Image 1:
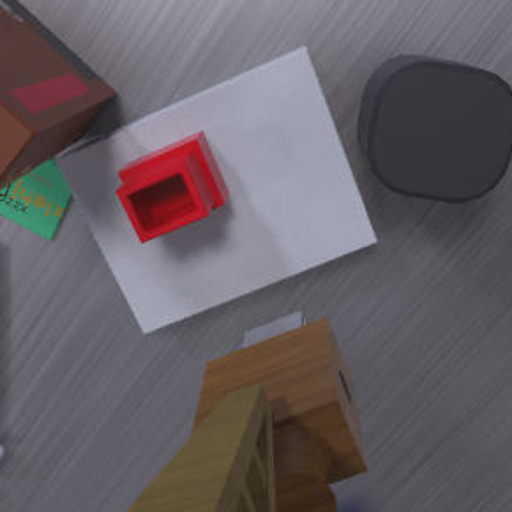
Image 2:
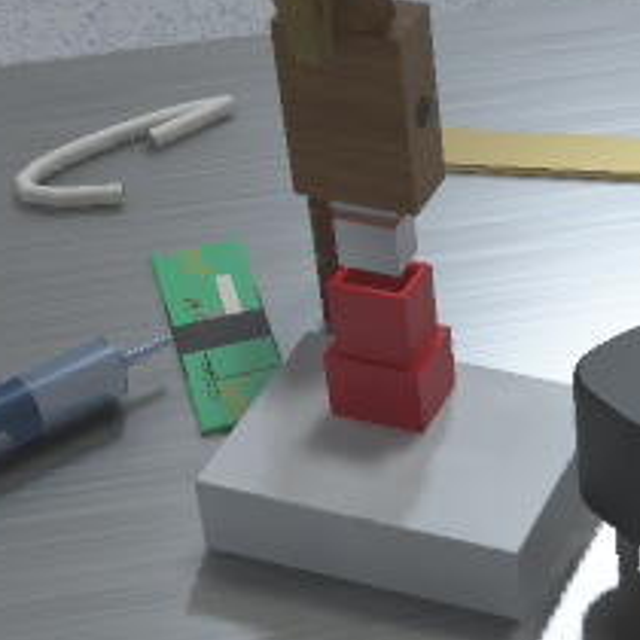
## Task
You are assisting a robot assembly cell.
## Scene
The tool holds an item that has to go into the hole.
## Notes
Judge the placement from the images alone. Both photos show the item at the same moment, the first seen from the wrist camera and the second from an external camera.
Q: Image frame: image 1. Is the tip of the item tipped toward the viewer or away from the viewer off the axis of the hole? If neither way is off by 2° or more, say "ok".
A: ok
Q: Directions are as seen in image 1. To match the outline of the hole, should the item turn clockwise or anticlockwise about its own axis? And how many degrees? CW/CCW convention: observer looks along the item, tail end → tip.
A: 0°
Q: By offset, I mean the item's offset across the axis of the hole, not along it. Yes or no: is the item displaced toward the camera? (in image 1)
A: No
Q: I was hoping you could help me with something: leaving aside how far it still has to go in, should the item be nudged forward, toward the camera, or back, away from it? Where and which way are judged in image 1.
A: forward
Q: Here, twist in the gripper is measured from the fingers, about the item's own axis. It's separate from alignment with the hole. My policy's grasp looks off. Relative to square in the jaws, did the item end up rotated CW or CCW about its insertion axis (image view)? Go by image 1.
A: CCW
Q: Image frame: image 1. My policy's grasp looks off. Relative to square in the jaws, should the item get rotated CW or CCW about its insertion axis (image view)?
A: CW
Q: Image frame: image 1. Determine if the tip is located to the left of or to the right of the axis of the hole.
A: Right
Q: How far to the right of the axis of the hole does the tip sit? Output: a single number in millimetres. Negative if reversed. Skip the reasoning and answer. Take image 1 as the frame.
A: 33.0
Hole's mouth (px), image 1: (162, 203)
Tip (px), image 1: (279, 338)
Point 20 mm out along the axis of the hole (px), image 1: (149, 223)
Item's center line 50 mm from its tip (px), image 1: (277, 449)
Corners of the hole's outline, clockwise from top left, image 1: (127, 196), (180, 173), (197, 211), (144, 233)
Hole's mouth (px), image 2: (379, 273)
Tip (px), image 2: (378, 258)
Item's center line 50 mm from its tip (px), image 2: (351, 33)
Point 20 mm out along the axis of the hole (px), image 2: (370, 195)
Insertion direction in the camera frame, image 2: [0.03, 0.80, 0.59]
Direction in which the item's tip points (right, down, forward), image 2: [0.03, 0.80, 0.60]
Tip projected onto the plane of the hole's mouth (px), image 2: (392, 378)
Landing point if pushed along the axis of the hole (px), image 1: (280, 295)
